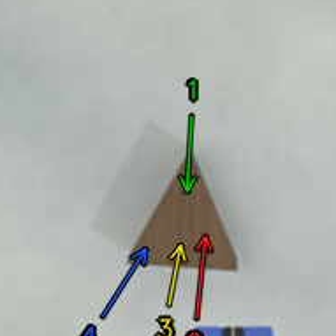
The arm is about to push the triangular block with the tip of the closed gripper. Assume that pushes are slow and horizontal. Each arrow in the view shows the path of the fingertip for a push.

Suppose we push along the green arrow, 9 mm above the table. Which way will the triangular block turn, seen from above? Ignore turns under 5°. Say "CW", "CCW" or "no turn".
no turn
